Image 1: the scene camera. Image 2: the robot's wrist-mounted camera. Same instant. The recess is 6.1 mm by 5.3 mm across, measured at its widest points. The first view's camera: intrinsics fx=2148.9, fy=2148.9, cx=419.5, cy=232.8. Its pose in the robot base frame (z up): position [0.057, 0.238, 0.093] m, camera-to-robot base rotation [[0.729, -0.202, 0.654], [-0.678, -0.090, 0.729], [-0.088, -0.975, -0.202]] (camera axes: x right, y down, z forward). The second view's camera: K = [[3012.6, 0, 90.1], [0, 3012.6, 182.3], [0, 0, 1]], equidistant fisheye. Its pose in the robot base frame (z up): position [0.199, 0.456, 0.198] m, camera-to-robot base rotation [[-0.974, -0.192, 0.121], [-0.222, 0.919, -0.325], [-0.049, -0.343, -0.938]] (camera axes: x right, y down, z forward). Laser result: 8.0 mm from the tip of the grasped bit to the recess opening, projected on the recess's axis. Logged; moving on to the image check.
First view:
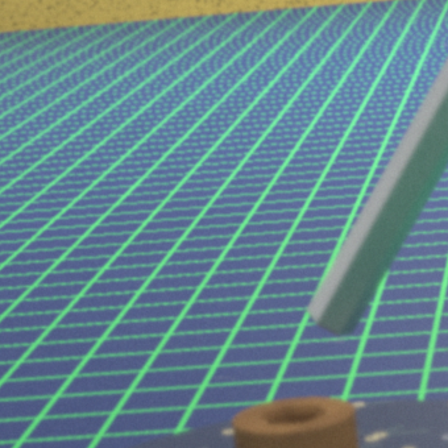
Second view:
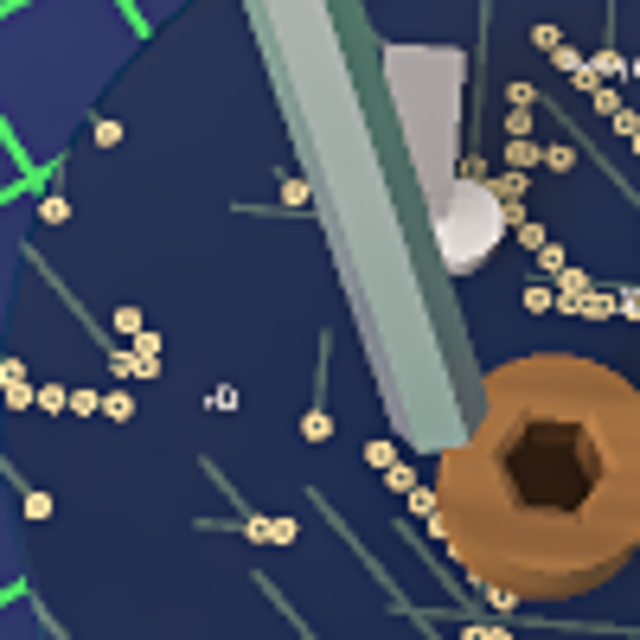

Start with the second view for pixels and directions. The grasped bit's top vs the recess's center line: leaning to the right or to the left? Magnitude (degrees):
24° left

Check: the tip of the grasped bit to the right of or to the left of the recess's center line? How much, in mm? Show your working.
Lower end at (443, 422), recess at (555, 462)
Gap along the axis ≈ 8.0 mm
Pushed straight in, it lands at (434, 459)
Its miss has a component of 116.2 px to the left
Scale that way ≈ 17.34 px/mm
Offset = 116.2 / 17.34 = 6.7 mm
Answer: 6.7 mm left

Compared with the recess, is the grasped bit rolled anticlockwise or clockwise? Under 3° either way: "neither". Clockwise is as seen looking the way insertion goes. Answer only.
anticlockwise
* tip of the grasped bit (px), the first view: (328, 324)
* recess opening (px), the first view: (293, 414)
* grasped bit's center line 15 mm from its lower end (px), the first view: (395, 204)
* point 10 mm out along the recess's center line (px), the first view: (284, 322)
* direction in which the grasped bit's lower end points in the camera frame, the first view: [-0.48, 0.84, 0.23]
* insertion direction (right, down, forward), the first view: [0.09, 0.98, 0.20]
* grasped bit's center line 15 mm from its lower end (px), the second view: (376, 221)
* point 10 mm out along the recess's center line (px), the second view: (573, 415)
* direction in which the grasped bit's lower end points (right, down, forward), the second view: [0.30, 0.74, 0.60]
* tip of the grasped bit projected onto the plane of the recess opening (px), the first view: (335, 396)

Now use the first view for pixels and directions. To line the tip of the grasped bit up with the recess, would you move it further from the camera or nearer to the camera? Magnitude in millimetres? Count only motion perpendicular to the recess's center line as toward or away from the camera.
5.3 mm nearer

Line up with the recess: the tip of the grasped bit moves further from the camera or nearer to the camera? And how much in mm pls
5.3 mm nearer
